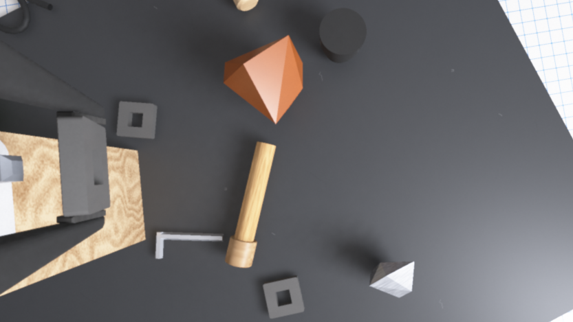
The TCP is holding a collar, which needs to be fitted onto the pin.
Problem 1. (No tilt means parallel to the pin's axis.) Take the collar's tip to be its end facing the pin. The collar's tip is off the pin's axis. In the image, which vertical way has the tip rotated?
Up
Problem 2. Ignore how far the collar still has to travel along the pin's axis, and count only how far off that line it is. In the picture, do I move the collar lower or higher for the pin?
Move it higher in the picture.
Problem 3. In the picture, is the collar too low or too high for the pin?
It's too low in the picture.
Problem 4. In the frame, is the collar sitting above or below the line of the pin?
Below
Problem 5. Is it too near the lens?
No
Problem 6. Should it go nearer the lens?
Yes
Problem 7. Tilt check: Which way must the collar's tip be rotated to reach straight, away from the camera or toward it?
The tip must be rotated 18° away from the camera.
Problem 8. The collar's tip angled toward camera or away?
toward
